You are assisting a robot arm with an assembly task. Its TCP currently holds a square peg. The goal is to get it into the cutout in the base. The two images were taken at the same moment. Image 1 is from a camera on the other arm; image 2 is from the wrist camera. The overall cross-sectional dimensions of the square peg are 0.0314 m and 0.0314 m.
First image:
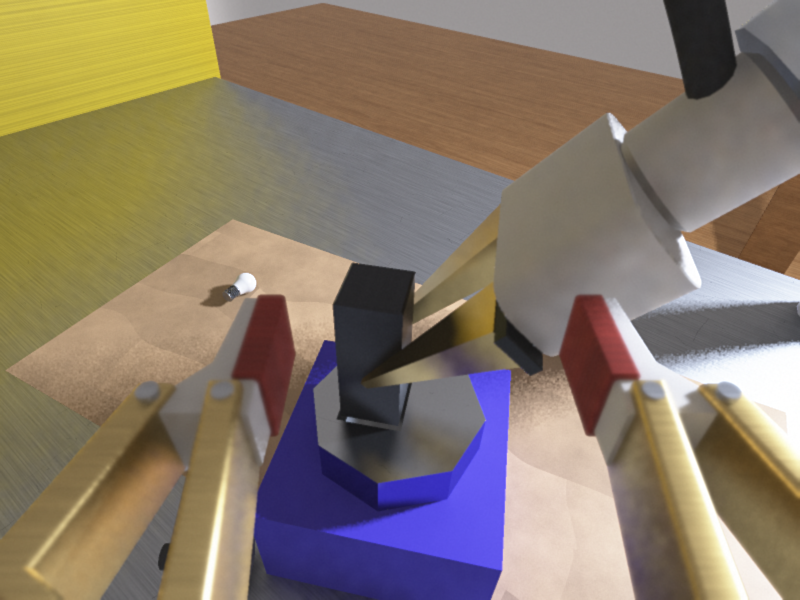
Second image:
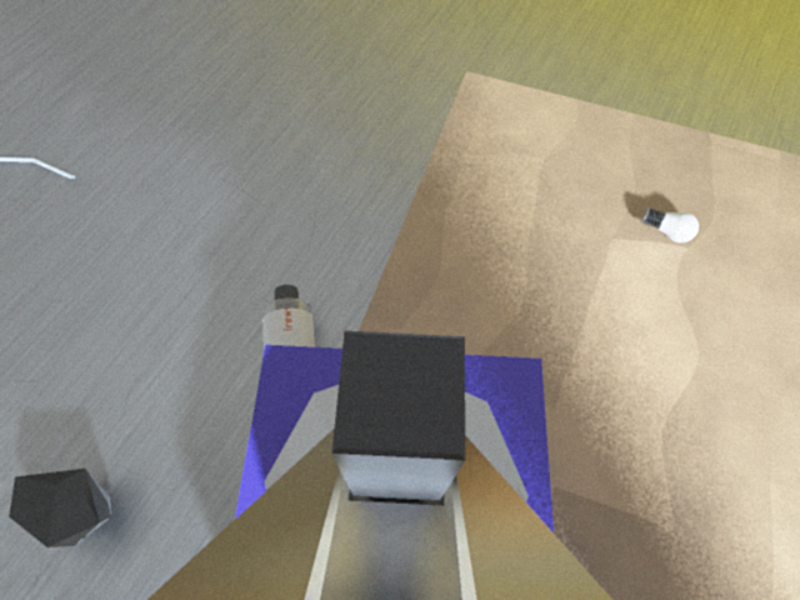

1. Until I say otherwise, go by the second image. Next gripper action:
It's lined up and straight, so guide it straight in.
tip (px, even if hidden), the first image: [376, 399]
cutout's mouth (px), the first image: [375, 399]
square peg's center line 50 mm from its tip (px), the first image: [375, 334]
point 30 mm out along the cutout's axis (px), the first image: [375, 362]
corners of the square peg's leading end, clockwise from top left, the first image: [357, 375], [406, 383], [396, 425], [343, 415]
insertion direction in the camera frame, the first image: [-0.03, 0.76, 0.65]
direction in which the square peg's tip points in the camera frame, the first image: [-0.03, 0.76, 0.65]
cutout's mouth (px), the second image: [398, 454]
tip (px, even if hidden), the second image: [398, 454]
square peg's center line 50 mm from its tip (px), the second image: [400, 421]
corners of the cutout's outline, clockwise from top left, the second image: [355, 406], [445, 410], [444, 506], [347, 500]
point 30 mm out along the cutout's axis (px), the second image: [399, 436]
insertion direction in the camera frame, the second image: [-0.01, 0.45, 0.89]
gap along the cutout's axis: 0 mm
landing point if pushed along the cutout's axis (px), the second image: [398, 454]
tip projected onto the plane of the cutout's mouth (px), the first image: [376, 399]
